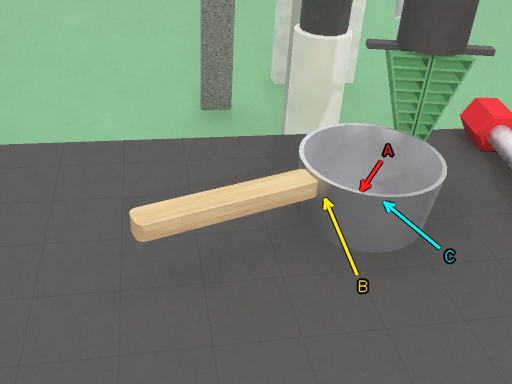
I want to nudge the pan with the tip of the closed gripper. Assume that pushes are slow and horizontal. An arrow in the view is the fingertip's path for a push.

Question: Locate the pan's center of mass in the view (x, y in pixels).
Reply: (354, 194)
